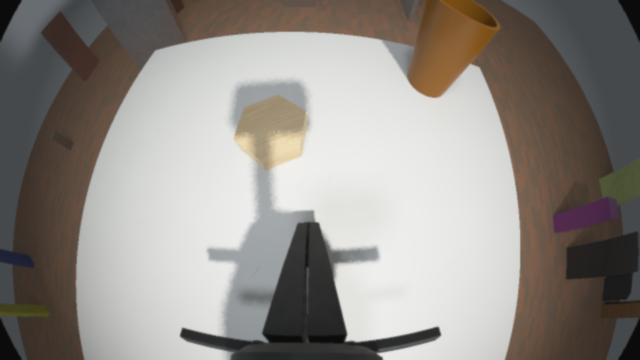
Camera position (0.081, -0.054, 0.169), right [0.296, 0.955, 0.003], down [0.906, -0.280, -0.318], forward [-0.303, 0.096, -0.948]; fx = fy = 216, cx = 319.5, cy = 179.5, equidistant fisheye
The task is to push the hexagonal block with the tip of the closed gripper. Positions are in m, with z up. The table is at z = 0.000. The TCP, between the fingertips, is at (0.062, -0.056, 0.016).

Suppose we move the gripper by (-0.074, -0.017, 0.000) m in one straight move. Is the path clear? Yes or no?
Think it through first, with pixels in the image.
Path of the gripper's tip: (308, 224) to (263, 141)
Height above the table: 0.016 m to 0.016 m
After 0.055 m, a finger hits the hexagonal block at (263, 159).
Answer: No

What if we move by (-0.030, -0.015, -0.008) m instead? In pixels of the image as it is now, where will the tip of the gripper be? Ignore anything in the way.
(279, 193)
